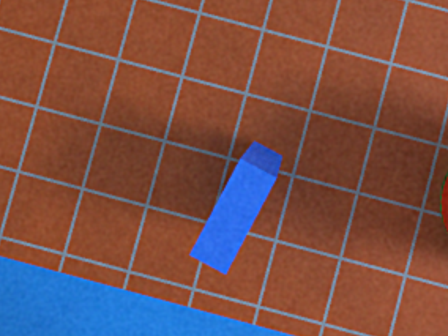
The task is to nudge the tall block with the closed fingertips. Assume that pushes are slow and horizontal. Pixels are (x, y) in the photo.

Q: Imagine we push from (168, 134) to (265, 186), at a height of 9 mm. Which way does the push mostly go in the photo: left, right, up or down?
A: right

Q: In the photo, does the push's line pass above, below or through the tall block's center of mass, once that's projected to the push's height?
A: Above it

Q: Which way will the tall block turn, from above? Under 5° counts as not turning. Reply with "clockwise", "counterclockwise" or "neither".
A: clockwise
